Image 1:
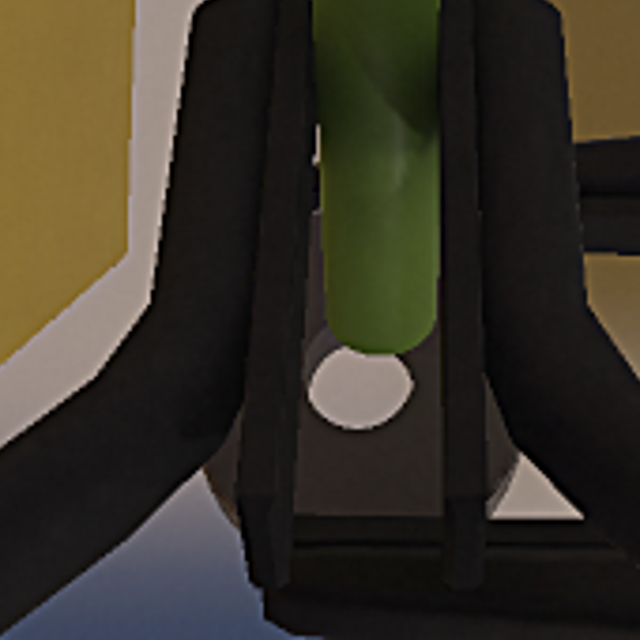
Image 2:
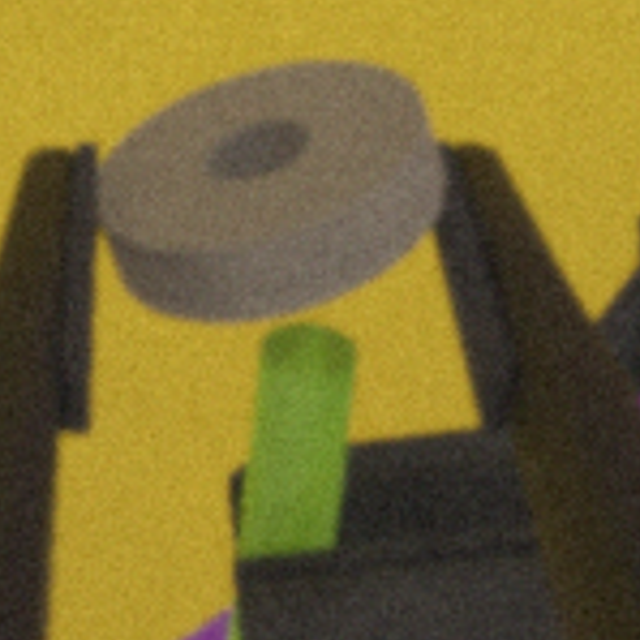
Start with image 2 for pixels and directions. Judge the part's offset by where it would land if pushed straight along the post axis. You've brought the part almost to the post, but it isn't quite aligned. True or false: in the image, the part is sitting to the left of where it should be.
True
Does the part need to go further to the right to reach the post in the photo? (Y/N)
Y
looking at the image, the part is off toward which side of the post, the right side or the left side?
the left side
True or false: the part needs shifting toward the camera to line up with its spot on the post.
True
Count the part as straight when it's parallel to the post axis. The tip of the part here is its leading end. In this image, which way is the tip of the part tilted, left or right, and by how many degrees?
Right, 20.1 degrees
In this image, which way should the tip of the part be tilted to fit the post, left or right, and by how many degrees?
Left, 20.1 degrees
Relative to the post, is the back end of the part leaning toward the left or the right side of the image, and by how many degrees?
Toward the left side, 20.1 degrees
